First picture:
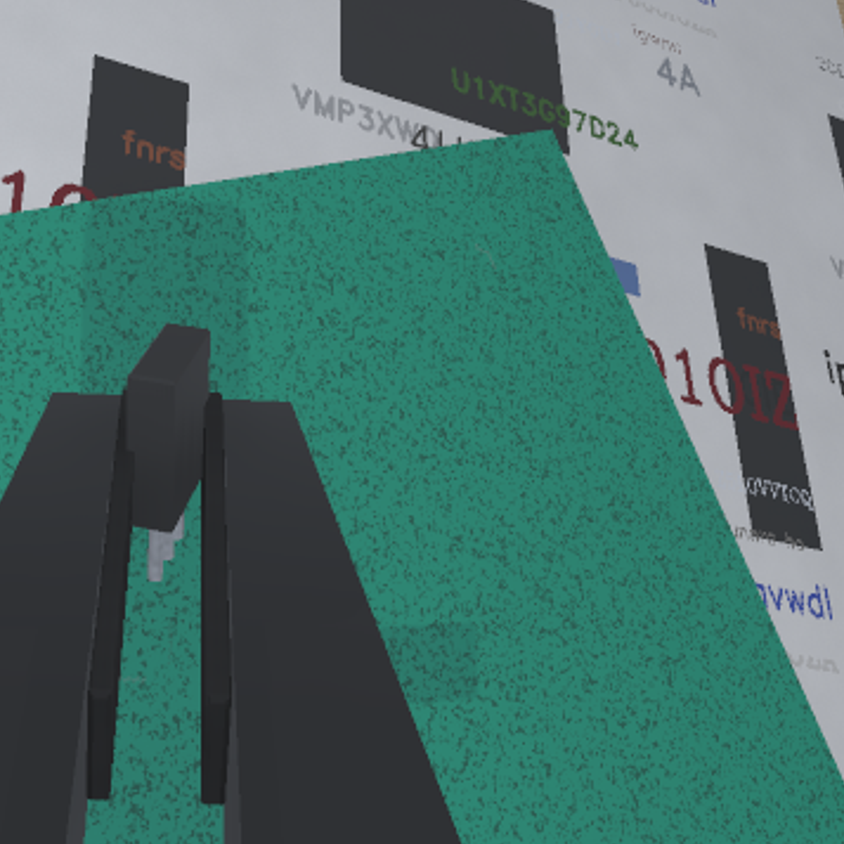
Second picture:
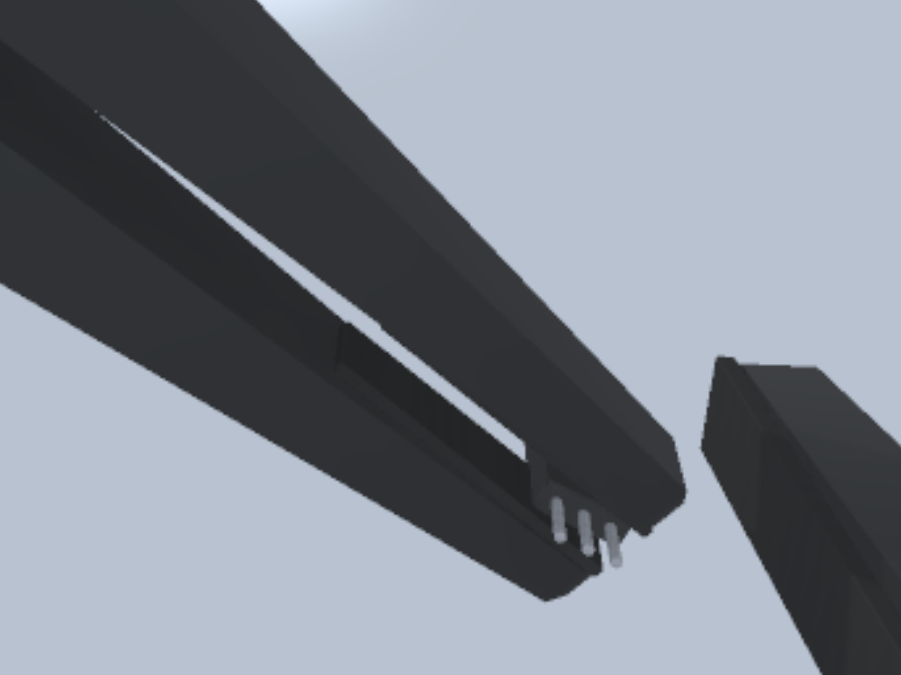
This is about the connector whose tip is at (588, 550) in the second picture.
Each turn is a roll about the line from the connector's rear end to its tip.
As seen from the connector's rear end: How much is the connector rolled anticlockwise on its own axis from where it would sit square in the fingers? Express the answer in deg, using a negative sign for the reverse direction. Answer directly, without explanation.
-16
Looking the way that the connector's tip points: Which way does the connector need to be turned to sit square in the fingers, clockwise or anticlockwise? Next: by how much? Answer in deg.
Anticlockwise, 16°
